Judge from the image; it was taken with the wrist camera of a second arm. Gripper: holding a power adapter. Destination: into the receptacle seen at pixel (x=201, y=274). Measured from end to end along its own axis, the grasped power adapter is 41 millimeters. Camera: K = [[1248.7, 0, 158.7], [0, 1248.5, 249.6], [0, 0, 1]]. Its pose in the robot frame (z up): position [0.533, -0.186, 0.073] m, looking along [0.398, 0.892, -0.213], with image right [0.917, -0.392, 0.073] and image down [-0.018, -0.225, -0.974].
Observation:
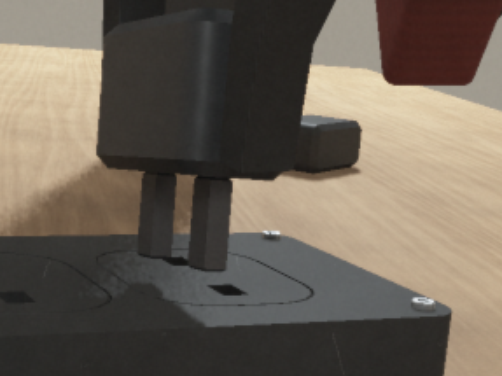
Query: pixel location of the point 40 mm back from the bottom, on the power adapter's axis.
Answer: (196, 28)
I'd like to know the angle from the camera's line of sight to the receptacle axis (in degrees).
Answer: 77°
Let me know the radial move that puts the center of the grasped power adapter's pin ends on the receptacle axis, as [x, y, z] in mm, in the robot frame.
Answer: [11.3, 13.9, 0.0]
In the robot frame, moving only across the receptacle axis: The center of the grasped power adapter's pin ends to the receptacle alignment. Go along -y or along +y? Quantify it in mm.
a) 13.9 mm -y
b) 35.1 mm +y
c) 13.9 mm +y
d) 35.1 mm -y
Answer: c
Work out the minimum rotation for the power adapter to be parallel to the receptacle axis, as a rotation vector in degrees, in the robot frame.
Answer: [8, -3, 0]
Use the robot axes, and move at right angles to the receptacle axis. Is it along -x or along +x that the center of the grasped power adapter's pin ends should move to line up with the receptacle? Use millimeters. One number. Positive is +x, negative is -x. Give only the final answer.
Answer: +11.3
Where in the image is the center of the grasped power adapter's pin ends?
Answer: (178, 263)
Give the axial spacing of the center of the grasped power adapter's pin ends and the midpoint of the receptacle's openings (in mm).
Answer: 5.8 mm
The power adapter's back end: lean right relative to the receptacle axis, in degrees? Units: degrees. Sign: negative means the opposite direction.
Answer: 0
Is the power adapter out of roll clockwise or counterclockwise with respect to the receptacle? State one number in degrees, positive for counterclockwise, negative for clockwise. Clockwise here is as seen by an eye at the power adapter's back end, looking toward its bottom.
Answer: 0
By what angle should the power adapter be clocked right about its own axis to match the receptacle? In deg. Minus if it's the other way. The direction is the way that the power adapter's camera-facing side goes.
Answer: 0
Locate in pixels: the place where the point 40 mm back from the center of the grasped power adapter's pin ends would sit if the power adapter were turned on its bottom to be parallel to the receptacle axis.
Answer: (197, 27)
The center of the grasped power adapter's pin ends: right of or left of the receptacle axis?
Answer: Left
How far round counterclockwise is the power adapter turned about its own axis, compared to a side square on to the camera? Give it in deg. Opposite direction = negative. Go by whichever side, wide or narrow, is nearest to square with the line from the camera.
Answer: +25
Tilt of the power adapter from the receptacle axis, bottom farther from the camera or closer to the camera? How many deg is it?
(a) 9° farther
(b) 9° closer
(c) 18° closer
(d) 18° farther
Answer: b
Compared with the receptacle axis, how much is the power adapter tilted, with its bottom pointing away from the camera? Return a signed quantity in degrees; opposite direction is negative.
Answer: -9
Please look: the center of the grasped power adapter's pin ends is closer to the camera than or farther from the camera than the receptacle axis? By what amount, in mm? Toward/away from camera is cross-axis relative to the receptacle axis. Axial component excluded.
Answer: Closer, 17.4 mm
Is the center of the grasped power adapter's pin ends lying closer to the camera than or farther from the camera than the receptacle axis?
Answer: Closer
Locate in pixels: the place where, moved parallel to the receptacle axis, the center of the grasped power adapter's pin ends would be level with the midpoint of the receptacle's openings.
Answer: (176, 296)
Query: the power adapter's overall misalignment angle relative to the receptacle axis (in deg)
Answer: 9°
